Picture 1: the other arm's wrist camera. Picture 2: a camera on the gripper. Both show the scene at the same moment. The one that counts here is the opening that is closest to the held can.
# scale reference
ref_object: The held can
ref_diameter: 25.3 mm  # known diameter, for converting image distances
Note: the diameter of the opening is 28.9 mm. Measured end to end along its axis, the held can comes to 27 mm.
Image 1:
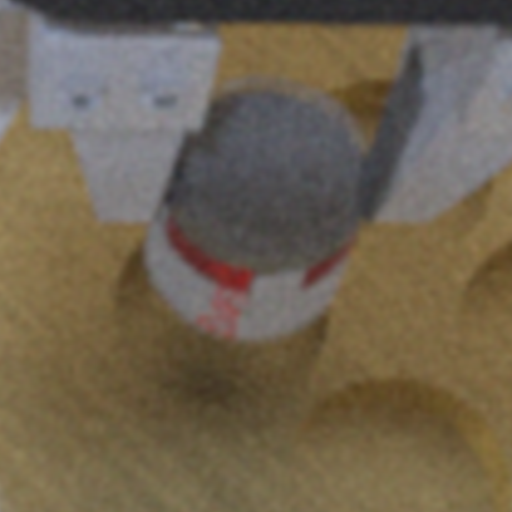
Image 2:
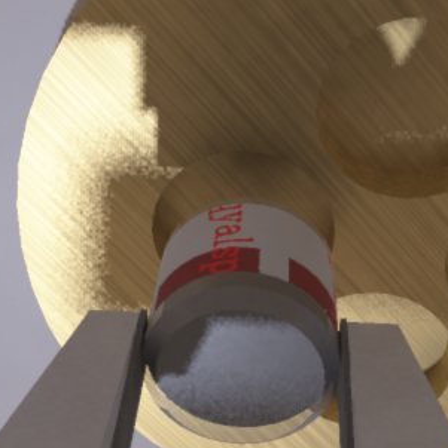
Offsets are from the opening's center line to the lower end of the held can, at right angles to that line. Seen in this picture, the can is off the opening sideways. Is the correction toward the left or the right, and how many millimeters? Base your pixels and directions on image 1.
Toward the left, 1.0 mm

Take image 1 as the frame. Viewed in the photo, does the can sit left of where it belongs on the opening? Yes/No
No

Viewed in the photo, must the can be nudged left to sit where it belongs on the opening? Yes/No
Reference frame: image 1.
Yes

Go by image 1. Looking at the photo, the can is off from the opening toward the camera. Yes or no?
No

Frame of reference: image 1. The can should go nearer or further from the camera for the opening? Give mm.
Nearer, 1.1 mm.

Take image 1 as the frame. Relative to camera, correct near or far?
Near
